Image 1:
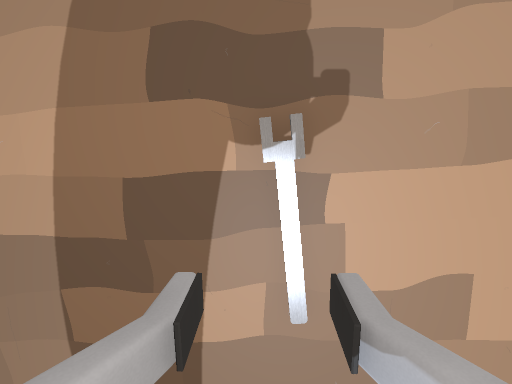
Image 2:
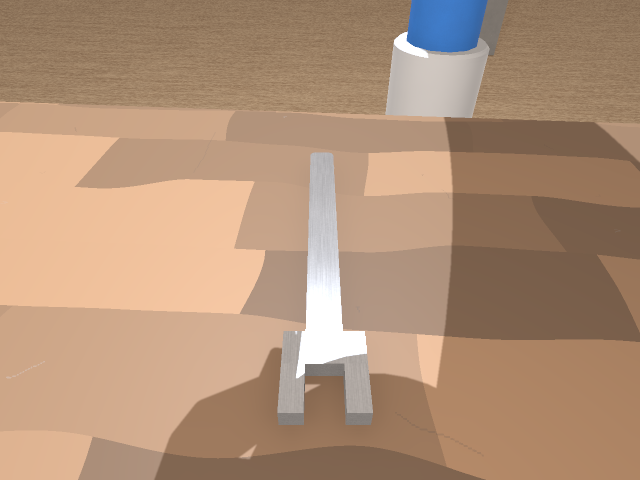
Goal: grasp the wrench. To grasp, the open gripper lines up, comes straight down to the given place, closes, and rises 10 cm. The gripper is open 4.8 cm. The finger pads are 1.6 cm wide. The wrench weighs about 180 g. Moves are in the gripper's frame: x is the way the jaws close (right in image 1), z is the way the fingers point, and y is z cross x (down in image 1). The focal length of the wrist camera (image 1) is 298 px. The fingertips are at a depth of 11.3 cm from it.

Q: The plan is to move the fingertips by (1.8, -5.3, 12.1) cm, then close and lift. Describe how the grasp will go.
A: It's held firmly, and lifts cleanly.

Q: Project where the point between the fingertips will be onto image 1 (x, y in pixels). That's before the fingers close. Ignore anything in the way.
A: (289, 139)

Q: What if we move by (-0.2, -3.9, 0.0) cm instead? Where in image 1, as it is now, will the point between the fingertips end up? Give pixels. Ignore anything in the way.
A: (259, 190)

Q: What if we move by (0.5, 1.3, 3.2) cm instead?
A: (276, 281)
